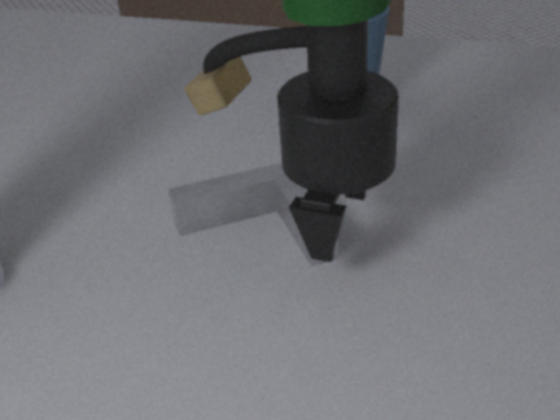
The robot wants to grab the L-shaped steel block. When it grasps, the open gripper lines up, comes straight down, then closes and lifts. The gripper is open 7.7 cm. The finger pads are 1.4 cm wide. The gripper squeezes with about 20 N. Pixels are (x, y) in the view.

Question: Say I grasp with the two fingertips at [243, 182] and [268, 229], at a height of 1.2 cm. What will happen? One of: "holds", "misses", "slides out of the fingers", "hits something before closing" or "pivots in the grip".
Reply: holds
